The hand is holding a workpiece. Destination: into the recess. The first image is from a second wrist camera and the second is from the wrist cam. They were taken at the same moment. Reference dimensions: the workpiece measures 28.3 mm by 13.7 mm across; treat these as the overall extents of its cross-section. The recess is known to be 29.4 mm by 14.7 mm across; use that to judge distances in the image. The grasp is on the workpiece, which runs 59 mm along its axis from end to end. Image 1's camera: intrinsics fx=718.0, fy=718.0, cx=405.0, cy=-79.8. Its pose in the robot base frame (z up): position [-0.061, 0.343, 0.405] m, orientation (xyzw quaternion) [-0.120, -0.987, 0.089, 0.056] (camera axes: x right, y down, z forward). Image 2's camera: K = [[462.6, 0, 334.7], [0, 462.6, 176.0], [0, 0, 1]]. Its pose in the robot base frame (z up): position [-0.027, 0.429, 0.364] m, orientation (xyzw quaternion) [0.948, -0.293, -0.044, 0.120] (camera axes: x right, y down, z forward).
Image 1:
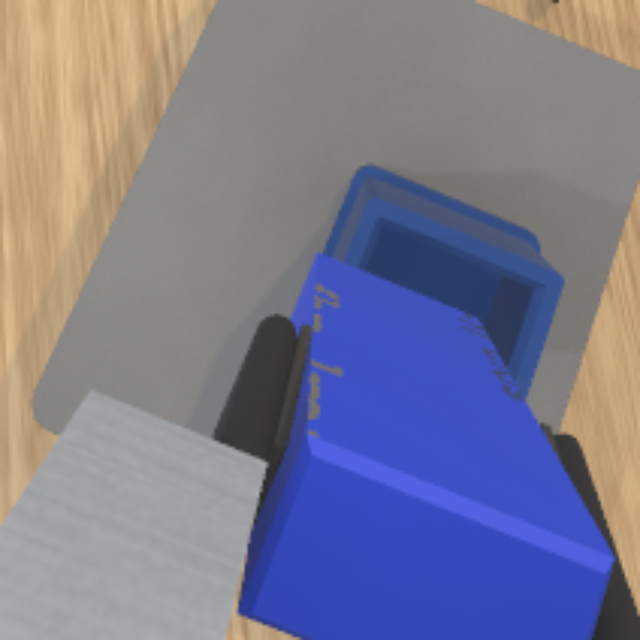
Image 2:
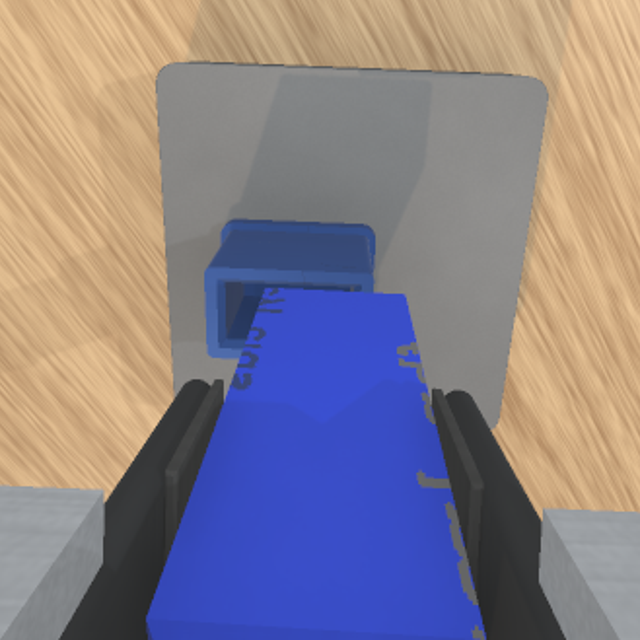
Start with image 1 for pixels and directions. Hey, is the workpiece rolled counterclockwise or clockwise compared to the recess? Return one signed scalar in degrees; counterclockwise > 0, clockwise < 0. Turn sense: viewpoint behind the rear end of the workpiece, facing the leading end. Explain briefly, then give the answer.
Across its leading end, its midline runs from [305, 295] to [456, 356]
Matched to the recess, that would run from [305, 295] to [456, 356]
So it's rolled about 0°
Answer: 0
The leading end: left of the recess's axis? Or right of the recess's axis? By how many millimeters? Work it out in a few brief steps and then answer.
Leading end at [381, 326], recess at [444, 301]
Gap along the axis ≈ 8.1 mm
Pushed straight in, it lands at [378, 308]
Its miss has a component of 65.6 px left
Scale that way ≈ 5.85 px/mm
Offset = 65.6 / 5.85 = 11.2 mm
Answer: 11.2 mm left
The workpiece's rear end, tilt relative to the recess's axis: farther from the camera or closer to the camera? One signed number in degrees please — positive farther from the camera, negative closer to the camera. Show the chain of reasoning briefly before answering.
If it were straight, the workpiece would be seen about 19° from end-on
It's seen about 19° from end-on
Its rear end leans 19 - 19 = 0°
Answer: 0
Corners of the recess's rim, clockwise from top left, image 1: [383, 227], [536, 291], [507, 377], [349, 312]
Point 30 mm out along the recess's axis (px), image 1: [476, 376]
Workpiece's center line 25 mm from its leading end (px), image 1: [395, 398]
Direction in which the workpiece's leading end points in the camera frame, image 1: [-0.10, 0.18, 0.98]
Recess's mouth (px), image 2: [288, 317]
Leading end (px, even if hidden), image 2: [334, 318]
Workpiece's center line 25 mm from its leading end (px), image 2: [328, 406]
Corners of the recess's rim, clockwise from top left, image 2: [223, 285], [354, 290], [351, 347], [224, 342]
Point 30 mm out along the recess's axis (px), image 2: [268, 416]
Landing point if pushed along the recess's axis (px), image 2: [334, 298]
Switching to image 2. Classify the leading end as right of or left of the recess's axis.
Right
